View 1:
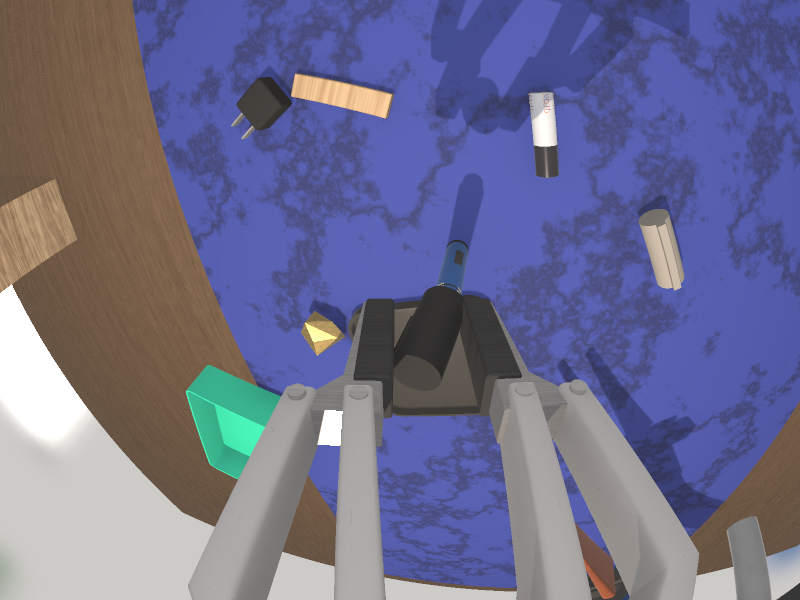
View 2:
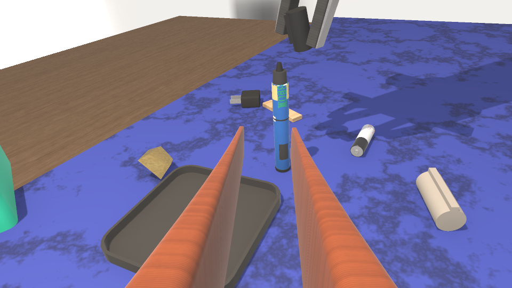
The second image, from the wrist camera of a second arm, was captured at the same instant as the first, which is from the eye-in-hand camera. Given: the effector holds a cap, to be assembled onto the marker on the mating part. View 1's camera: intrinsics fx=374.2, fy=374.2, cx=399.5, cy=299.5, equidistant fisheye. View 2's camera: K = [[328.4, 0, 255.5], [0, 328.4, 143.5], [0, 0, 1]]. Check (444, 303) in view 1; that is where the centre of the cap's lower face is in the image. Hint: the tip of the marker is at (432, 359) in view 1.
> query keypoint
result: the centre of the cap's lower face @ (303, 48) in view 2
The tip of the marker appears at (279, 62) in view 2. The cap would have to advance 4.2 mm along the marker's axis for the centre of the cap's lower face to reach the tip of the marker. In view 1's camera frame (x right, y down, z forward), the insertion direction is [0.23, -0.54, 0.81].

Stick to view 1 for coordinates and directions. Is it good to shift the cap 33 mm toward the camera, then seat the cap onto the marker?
Not yet. That move goes the wrong way. Swing the cap's back end 7 deg right and 9 deg toward the camera, pivoting on its leading end. Move the cap 33 mm away from the camera. Then slide it straight on.

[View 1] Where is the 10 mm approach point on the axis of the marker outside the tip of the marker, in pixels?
(428, 375)

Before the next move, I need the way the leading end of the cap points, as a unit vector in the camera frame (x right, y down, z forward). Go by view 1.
[0.35, -0.63, 0.69]

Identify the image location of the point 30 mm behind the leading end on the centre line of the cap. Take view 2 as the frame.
(297, 14)

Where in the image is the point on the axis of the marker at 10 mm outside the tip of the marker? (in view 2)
(278, 50)

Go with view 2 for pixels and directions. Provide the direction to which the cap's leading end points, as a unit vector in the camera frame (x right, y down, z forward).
[0.27, 0.81, 0.53]

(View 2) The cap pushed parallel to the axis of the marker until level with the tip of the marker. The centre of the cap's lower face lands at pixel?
(303, 53)

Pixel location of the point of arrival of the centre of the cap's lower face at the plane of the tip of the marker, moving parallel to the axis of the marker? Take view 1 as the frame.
(446, 297)

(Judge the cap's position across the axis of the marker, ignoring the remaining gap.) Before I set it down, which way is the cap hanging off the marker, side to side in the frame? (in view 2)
Right

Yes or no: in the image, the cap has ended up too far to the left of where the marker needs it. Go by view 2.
No

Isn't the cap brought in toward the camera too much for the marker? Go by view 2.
No

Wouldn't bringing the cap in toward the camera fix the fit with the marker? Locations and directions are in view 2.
Yes
